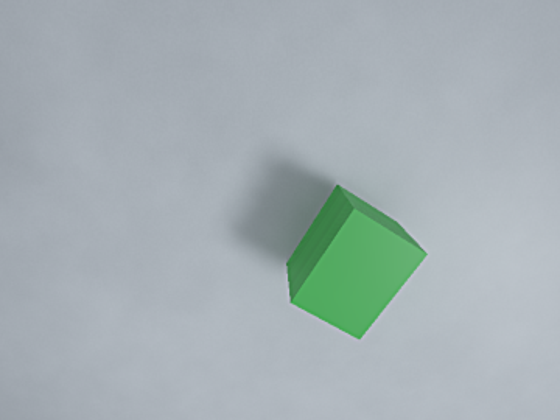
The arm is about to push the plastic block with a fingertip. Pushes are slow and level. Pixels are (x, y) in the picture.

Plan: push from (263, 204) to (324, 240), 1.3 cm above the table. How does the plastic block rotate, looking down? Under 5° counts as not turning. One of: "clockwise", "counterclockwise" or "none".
none

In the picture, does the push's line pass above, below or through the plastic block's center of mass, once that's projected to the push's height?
Through it

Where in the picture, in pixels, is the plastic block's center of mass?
(348, 259)

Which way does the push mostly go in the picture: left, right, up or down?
right
